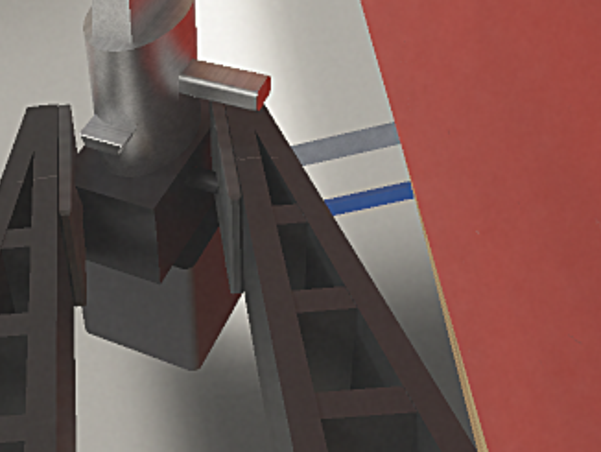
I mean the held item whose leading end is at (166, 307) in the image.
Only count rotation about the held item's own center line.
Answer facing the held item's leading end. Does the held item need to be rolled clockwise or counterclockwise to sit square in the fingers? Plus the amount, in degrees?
Clockwise, 30 degrees
